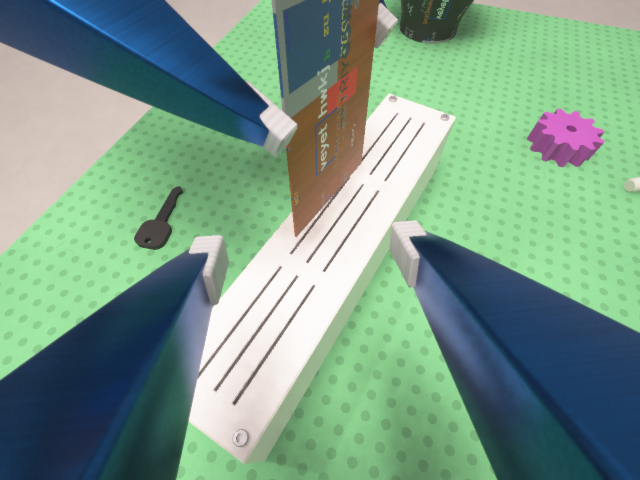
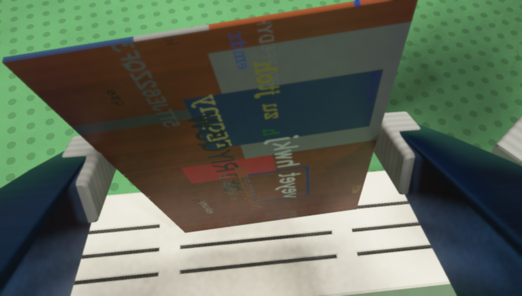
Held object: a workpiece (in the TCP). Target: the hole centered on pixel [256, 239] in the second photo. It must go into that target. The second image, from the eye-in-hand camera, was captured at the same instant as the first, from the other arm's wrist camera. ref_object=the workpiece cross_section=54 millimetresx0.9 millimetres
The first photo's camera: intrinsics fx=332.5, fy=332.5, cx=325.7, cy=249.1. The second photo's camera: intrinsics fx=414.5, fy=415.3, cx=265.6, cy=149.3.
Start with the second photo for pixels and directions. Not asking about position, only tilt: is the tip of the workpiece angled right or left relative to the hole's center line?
Right
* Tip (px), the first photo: (331, 196)
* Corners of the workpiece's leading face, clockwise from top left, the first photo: (358, 164), (360, 165), (298, 235), (296, 234)
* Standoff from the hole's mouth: 21 mm
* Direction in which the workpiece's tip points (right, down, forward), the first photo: [-0.01, 0.63, 0.77]
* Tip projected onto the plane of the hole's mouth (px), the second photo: (268, 241)
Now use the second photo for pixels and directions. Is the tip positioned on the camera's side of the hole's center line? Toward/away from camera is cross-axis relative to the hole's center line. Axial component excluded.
Yes
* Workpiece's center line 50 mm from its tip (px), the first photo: (335, 72)
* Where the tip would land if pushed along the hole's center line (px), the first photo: (330, 224)
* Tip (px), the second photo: (270, 220)
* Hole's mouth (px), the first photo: (337, 219)
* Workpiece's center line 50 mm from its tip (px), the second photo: (246, 150)
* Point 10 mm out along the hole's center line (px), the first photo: (338, 206)
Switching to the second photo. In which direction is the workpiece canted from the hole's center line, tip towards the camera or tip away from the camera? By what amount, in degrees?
Away, 5 degrees
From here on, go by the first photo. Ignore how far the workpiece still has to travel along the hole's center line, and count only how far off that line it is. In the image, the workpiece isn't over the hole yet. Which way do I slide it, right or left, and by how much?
Right, 3 mm
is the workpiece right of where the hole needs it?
no
